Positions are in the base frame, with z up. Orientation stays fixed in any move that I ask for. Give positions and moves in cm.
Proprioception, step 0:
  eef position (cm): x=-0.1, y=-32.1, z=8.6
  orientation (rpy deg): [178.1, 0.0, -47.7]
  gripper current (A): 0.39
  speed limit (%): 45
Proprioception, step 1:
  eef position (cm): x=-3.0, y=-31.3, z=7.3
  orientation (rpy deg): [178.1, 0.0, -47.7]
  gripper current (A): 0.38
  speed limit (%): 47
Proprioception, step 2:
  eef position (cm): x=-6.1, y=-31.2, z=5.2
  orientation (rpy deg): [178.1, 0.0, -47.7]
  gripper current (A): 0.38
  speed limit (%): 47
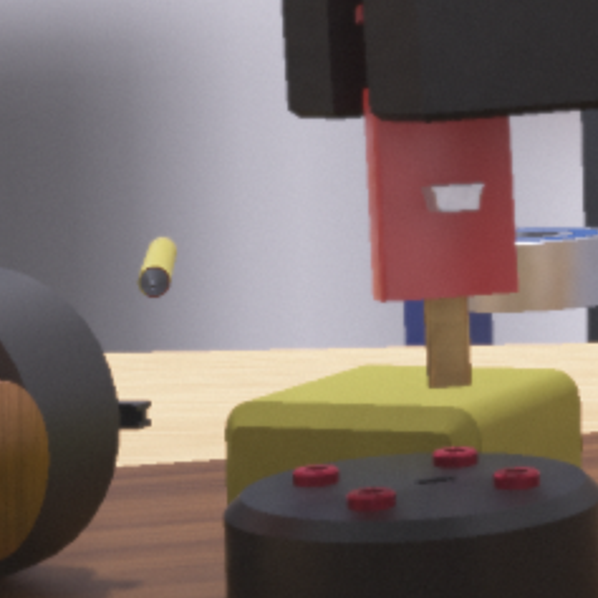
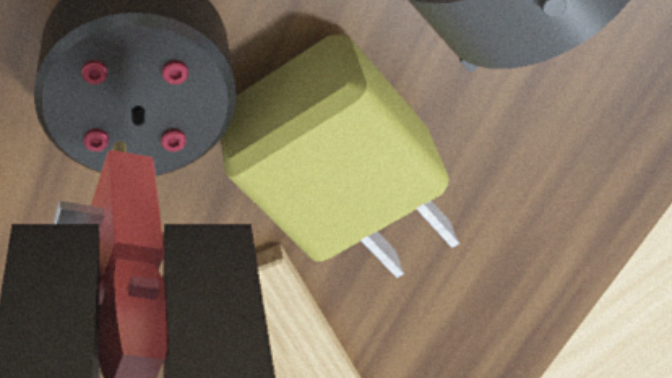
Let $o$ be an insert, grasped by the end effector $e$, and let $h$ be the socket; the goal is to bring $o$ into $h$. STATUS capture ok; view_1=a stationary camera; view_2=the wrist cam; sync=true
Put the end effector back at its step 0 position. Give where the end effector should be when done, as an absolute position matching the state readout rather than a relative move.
x=-0.1, y=-32.1, z=8.6

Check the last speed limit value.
47%

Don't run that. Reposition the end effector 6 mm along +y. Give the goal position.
x=-6.1, y=-30.6, z=5.2
